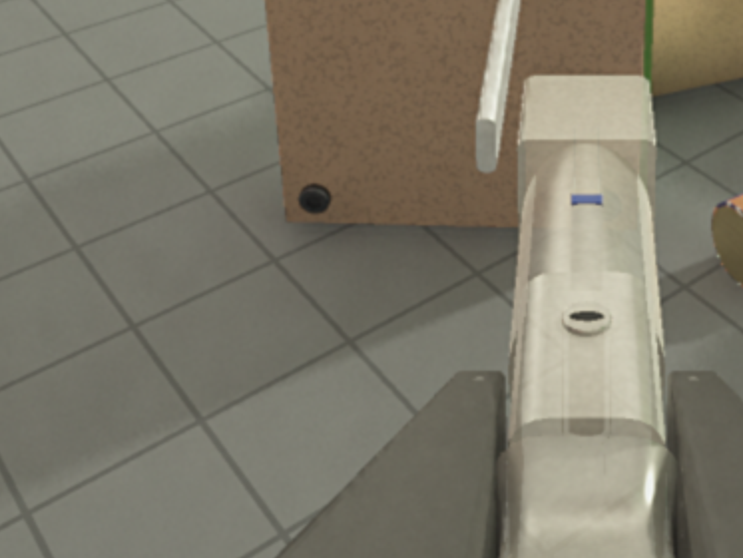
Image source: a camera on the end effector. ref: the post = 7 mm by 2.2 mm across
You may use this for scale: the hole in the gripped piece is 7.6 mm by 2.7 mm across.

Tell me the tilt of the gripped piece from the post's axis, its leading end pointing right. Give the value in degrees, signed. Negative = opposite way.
0

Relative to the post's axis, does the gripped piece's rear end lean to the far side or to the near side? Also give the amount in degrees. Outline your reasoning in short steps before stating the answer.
If it were straight, the gripped piece would be seen about 35° from end-on
It's seen about 28° from end-on
Its rear end leans 35 - 28 = 7° to the near side, so its leading end points to the far side
=> 7 degrees to the near side

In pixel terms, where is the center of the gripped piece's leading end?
[586, 151]

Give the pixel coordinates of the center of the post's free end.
[486, 145]

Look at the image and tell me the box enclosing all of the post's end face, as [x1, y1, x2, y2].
[475, 118, 496, 172]

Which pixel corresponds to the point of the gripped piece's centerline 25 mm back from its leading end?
[586, 287]

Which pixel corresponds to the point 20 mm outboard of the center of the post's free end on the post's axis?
[466, 268]

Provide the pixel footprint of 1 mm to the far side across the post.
7.6

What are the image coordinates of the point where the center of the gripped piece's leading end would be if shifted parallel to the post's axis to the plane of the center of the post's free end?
[586, 142]

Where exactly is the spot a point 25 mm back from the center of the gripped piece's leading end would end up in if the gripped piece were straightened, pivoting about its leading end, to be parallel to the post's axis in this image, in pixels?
[581, 315]
